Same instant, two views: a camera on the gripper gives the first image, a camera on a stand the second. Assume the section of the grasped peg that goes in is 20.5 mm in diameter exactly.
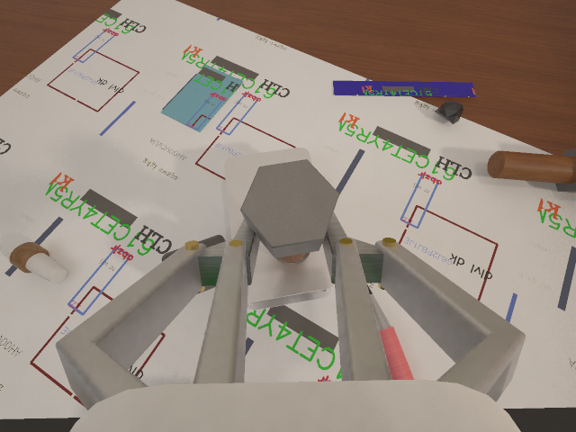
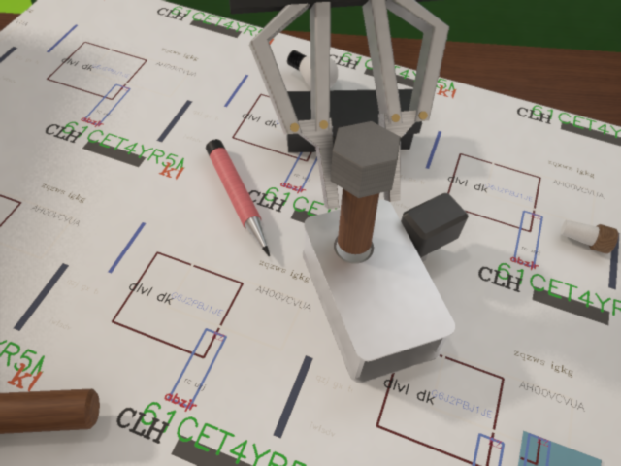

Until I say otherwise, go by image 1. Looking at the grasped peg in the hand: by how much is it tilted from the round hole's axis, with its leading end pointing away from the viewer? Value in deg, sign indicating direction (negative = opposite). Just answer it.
+6

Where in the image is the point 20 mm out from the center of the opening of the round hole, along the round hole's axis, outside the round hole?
(291, 234)

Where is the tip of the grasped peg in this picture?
(290, 246)

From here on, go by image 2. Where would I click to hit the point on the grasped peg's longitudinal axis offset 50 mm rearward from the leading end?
(361, 183)

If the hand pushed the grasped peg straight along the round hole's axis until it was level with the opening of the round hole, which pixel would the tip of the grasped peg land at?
(353, 245)

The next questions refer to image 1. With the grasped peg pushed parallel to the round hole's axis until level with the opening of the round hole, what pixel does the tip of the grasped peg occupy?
(290, 247)

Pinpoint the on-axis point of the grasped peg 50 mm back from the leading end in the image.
(290, 222)

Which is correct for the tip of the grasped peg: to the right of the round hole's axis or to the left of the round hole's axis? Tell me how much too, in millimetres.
left, 0.2 mm

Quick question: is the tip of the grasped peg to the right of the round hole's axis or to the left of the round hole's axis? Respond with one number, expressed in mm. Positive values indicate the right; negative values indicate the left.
-0.2

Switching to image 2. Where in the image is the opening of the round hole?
(353, 246)

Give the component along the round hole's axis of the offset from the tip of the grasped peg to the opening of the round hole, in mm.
2.0 mm

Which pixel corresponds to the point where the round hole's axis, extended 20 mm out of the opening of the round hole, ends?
(357, 227)

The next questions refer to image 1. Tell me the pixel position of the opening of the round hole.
(291, 245)

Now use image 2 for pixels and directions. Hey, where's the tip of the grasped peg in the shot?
(354, 243)

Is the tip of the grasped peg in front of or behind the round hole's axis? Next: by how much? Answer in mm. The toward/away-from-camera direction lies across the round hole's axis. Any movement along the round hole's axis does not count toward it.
behind, 0.9 mm
